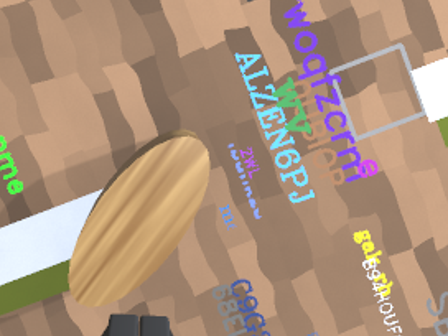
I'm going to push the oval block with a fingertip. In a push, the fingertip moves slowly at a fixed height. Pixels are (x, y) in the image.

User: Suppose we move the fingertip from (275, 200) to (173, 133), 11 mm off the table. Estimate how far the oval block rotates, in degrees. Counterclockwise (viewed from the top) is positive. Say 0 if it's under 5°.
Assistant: 31
